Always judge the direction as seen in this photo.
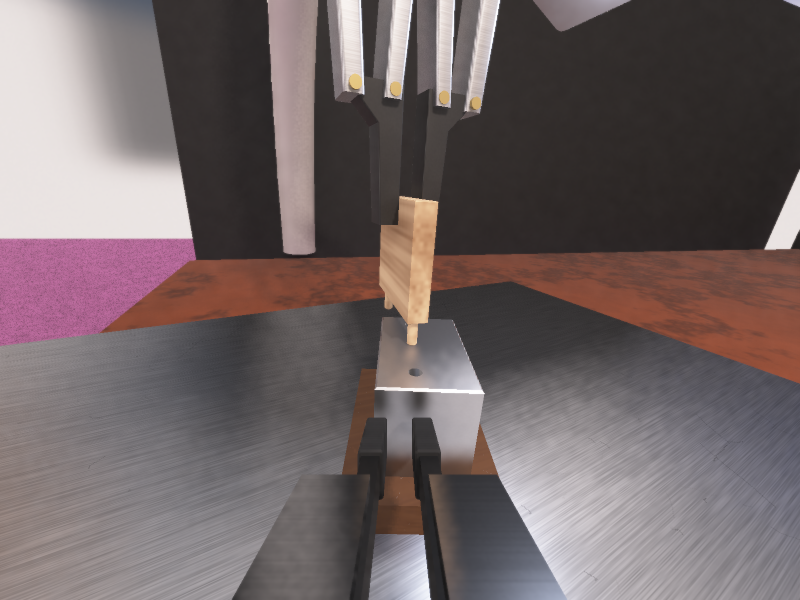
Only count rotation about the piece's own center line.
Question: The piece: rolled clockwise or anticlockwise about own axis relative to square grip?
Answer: clockwise
